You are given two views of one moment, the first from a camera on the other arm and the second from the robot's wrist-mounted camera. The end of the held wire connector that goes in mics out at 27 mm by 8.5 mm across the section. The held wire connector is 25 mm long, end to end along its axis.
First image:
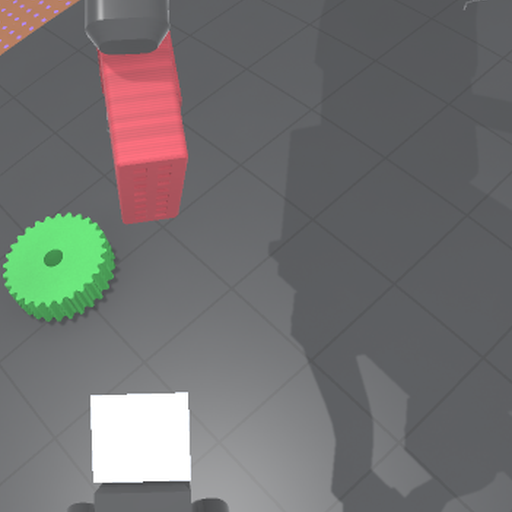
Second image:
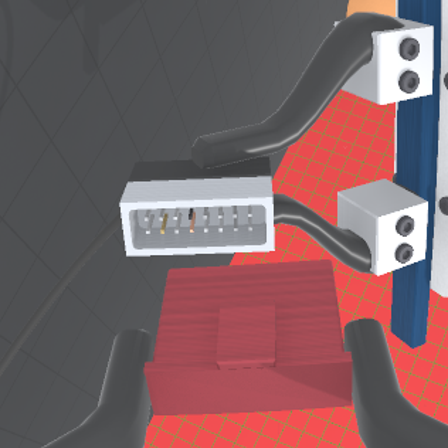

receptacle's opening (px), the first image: (144, 394)
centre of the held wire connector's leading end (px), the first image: (151, 195)
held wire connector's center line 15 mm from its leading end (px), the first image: (136, 94)
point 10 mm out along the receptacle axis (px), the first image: (142, 324)
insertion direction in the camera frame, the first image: [0.03, 1.00, -0.07]
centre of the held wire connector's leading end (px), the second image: (251, 283)
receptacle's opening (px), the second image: (197, 227)
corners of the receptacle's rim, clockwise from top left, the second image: (128, 209), (265, 204), (266, 244), (132, 249)
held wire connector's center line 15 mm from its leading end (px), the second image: (250, 345)
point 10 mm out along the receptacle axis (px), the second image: (194, 251)
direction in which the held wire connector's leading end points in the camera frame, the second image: [0.00, -0.48, 0.88]
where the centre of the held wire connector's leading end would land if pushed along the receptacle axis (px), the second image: (250, 215)
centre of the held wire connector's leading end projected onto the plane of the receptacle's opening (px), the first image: (157, 393)
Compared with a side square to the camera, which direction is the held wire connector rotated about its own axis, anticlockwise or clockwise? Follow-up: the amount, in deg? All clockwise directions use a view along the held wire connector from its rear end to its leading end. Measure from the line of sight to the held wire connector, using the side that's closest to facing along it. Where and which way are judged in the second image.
anticlockwise, 6°
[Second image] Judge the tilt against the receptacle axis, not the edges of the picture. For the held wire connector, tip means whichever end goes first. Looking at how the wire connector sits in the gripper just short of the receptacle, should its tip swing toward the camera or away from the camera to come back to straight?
Its tip should swing 7° away from the camera.
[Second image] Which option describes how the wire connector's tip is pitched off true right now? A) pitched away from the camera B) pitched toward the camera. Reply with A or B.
B
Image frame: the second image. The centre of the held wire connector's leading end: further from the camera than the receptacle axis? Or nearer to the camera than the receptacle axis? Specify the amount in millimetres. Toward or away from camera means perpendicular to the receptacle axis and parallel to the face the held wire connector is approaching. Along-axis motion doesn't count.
nearer, 3.3 mm
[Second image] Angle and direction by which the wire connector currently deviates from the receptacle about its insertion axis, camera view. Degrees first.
2° counterclockwise
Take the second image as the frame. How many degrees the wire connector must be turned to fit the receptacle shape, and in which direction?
2° clockwise
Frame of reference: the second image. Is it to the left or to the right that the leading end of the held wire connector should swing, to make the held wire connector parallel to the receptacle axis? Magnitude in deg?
left, 1°
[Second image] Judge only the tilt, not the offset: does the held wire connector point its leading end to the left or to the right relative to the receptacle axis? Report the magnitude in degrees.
right, 1°
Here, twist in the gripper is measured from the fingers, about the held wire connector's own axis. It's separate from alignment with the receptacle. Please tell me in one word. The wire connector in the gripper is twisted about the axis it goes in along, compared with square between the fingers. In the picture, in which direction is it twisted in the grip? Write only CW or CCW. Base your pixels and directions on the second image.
CCW
